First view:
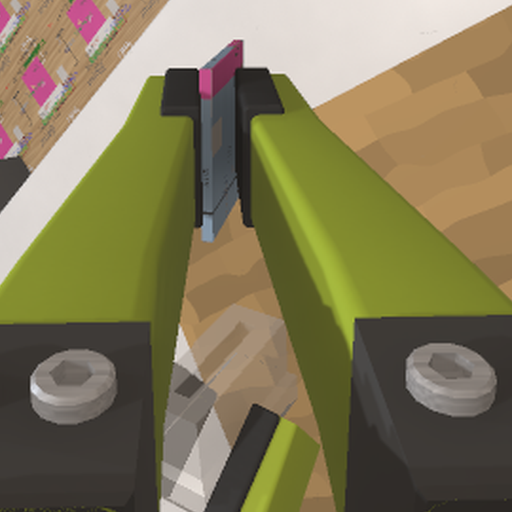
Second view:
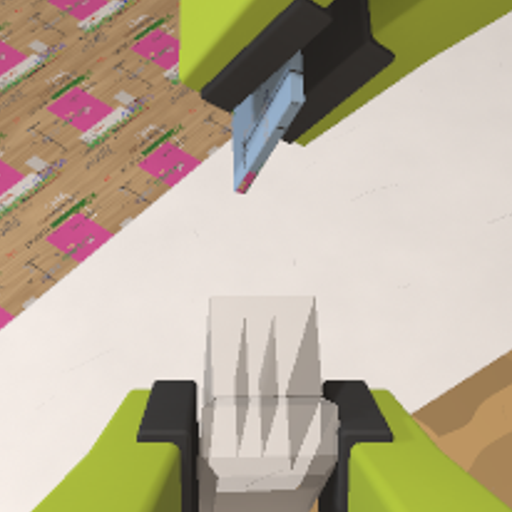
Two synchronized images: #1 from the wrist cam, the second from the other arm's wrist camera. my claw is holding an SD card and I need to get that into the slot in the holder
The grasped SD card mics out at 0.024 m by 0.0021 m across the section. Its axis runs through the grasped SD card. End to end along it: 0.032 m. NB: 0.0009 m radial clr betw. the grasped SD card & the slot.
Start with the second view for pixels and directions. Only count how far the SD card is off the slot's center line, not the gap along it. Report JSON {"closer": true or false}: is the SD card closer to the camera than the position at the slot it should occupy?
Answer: {"closer": false}
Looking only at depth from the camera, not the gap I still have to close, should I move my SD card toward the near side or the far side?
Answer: Toward the near side.
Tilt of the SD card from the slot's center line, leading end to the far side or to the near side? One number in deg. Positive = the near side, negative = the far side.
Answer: 4
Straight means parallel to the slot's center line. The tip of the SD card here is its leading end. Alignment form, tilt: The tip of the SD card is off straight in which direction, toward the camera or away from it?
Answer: The tip is off straight by 4° toward the camera.
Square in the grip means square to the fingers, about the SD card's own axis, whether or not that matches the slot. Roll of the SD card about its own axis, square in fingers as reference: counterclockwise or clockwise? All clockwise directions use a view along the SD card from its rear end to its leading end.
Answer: clockwise
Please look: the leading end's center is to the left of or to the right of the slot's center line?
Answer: right
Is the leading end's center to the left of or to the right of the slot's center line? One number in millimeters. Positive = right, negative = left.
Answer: 3.8
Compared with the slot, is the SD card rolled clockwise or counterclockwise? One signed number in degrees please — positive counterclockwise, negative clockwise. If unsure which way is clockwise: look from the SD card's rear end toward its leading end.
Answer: 18
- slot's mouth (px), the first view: [217, 357]
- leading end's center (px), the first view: [224, 213]
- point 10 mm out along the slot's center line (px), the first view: [213, 317]
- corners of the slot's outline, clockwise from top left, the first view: [240, 321], [255, 326], [189, 398], [174, 391]
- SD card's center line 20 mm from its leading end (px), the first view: [223, 115]
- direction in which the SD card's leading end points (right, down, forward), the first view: [0.02, 0.96, 0.29]
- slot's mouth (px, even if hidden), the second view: [252, 349]
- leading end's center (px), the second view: [266, 150]
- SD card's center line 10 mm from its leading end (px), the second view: [264, 101]
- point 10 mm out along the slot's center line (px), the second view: [249, 288]
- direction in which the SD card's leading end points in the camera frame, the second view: [0.02, 0.92, -0.39]
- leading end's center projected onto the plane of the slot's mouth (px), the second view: [278, 351]
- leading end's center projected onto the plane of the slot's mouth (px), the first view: [235, 360]
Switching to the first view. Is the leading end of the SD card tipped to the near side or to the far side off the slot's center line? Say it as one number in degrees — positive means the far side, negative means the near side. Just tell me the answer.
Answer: -3
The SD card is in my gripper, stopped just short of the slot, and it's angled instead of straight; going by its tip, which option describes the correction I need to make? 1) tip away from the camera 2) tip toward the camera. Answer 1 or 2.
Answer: 1
